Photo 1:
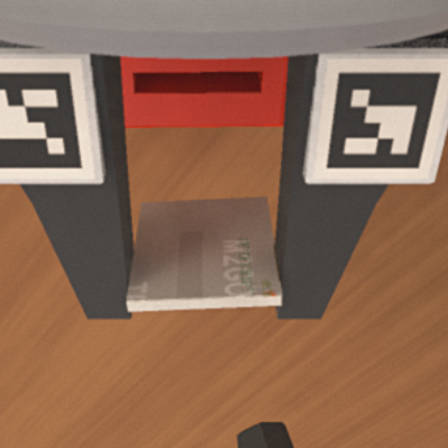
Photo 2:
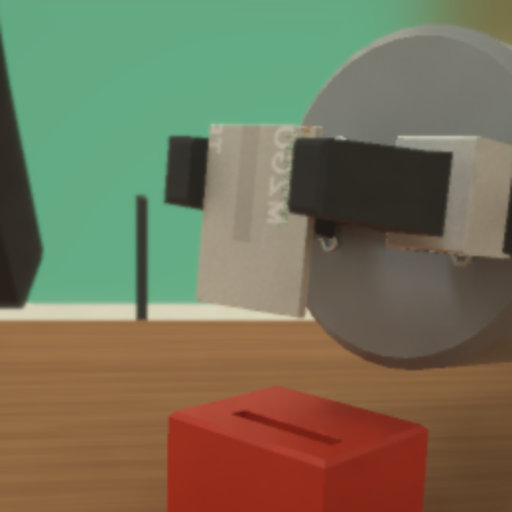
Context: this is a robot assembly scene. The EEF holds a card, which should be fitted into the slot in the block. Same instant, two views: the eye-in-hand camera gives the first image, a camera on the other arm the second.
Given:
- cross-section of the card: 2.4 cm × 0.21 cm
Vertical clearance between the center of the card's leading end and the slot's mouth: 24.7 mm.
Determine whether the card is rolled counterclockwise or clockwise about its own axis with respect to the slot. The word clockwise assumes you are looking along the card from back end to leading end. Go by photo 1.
counterclockwise
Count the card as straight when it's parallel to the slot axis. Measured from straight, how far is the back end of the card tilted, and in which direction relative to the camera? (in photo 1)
6°, toward the camera
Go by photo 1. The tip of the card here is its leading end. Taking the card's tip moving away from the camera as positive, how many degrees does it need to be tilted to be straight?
-6°
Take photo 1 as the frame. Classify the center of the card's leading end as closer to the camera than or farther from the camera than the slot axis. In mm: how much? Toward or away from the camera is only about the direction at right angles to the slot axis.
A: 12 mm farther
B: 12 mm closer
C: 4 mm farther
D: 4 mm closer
A
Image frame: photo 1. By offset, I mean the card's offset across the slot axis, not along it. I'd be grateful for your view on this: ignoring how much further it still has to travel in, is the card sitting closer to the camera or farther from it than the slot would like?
farther
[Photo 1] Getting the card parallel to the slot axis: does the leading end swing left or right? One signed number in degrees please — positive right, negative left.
-1
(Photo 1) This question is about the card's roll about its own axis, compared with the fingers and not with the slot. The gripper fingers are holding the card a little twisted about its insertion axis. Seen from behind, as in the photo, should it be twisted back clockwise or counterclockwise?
Clockwise
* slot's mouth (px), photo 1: [198, 82]
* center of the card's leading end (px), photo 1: [204, 203]
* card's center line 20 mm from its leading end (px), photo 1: [204, 261]
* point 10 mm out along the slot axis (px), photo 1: [199, 106]
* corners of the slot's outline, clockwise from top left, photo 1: [133, 73], [262, 72], [261, 92], [134, 93]
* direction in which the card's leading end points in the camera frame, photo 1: [0.00, -0.65, 0.76]
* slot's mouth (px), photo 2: [285, 426]
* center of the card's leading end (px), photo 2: [248, 308]
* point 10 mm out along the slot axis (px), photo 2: [287, 376]
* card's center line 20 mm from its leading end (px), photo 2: [258, 195]
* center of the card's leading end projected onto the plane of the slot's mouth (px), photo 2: [244, 440]
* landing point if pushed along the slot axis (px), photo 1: [201, 137]
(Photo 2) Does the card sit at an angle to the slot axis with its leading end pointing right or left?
left
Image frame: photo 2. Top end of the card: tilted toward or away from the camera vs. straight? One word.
away
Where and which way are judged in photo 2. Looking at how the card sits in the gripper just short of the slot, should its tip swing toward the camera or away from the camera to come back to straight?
Its tip should swing 6° away from the camera.
